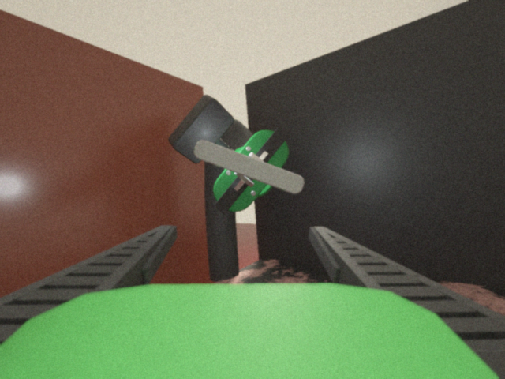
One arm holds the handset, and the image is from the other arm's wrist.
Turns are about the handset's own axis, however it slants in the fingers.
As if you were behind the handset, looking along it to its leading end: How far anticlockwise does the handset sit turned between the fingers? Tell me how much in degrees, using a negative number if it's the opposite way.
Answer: -19.3

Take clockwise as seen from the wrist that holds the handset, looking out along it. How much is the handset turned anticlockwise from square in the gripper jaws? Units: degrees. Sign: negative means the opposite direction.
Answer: -19.3

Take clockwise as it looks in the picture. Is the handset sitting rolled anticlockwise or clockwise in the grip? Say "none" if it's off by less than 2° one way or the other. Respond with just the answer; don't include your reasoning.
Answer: anticlockwise

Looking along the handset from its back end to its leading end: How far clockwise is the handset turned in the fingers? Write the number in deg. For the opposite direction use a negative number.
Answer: 19.3
